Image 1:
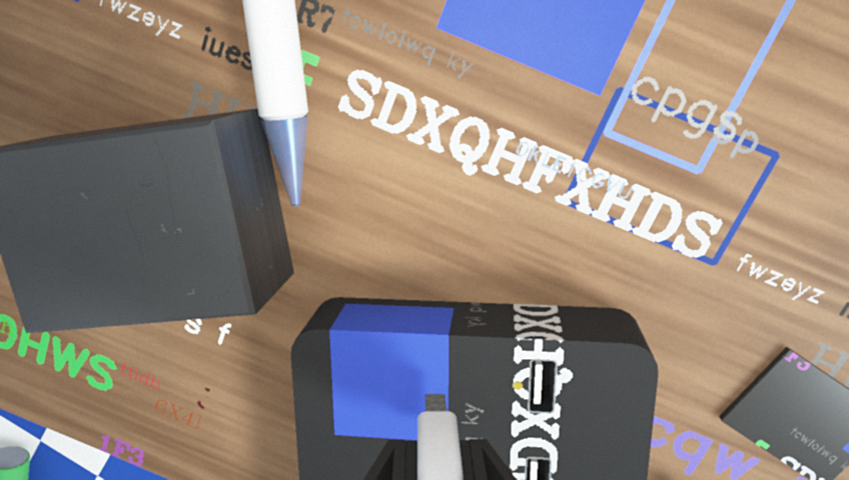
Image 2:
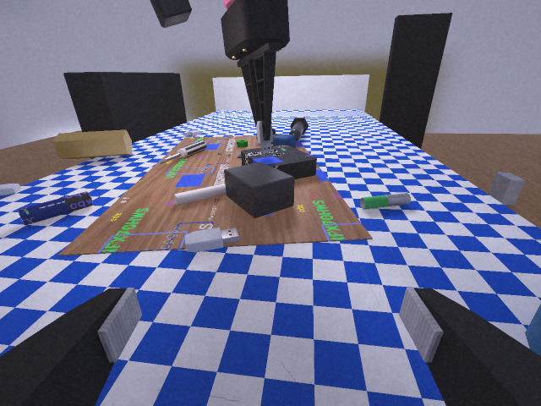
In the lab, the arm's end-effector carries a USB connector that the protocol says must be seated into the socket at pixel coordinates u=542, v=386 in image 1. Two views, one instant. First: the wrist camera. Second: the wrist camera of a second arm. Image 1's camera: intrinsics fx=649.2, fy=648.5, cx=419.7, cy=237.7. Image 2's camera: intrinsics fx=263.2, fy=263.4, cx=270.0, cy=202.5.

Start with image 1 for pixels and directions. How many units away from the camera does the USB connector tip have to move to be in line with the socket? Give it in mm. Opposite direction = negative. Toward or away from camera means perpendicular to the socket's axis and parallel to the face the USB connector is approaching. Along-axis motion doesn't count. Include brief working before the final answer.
Image 1: tip at (435, 417), socket at (542, 386)
Image 2: tip at (266, 152), socket at (254, 153)
Let g be the gap along the axis, d the offset away from image 1's camera, and s the offset to the right in image 1
s ≈ -23.3 mm
In image 1 it looks 4.9 mm out along the axis: 0.49 g + 0.86 d + 0.14 s = 4.9
In image 2 it looks 0.4 mm out along the axis: 0.97 g + 0.09 d + 0.24 s = 0.4
Solving: g = 5.6 mm, d = 6.3 mm
=> -6.3
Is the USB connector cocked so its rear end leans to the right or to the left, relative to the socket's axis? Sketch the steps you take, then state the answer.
Tip at (435, 417)
20 mm back along its center line: (438, 472)
If it were straight, that would be at (424, 473)
The difference has a component of 13.2 px to the right
At about 5.2 px/mm, that's 13.2 / 5.2 = 2.5 mm
Its rear end leans asin(2.5 / 20) = 7° that way, so its tip points to the left
=> right
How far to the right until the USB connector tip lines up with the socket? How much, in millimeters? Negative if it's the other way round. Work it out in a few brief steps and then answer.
Tip at (435, 417), socket at (542, 386)
Gap along the axis ≈ 5.6 mm
Pushed straight in, it lands at (437, 404)
Its miss has a component of 103.8 px to the left
Scale that way ≈ 4.45 px/mm
Offset = 103.8 / 4.45 = 23.3 mm
=> 23.3
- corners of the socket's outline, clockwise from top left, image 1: (531, 360), (555, 361), (552, 412), (529, 411)
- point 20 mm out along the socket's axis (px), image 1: (548, 437)
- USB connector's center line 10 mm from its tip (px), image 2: (265, 144)
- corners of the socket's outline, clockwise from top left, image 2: (249, 153), (258, 152), (260, 153), (250, 154)
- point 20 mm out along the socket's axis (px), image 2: (253, 137)
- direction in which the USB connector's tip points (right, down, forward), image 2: [0.09, 0.94, 0.33]
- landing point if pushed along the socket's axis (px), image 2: (266, 157)
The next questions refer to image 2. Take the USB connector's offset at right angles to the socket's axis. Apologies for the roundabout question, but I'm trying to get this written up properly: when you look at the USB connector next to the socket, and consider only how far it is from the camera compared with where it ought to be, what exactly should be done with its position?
Move it farther from the camera
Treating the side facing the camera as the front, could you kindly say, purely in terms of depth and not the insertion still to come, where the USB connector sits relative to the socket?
In front of it
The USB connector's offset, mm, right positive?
14.7 mm
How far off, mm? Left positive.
-14.7 mm
